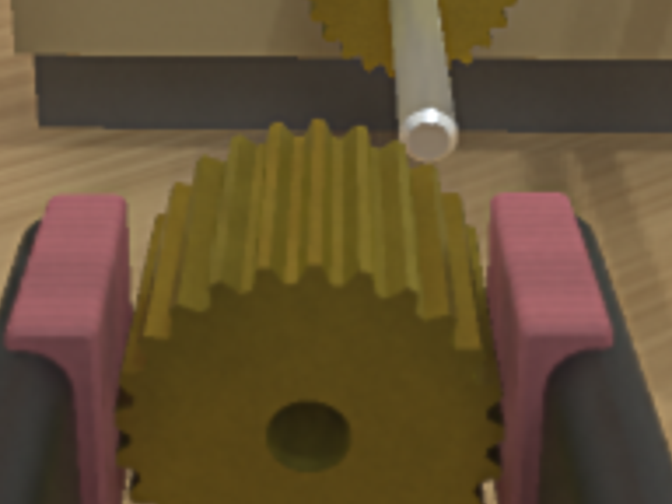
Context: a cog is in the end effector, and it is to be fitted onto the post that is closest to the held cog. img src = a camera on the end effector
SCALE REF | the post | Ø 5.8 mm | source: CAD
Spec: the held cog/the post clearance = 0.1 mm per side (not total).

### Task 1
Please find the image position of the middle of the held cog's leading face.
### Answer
(313, 269)
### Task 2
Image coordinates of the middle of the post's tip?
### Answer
(428, 140)
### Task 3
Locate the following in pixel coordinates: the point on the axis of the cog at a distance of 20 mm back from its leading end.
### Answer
(308, 431)
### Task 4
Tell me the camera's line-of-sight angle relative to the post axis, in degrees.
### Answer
29°
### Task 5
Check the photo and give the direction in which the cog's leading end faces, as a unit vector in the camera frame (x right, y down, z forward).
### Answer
[0.02, -0.30, 0.95]
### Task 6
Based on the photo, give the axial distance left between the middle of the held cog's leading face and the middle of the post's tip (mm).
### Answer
25 mm
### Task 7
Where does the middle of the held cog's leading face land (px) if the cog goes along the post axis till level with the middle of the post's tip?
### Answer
(318, 128)
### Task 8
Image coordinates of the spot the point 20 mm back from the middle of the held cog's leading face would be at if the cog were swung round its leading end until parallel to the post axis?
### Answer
(307, 432)
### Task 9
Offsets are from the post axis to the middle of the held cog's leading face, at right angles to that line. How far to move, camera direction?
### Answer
2 mm away from the camera.
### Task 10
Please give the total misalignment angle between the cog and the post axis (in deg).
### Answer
0°
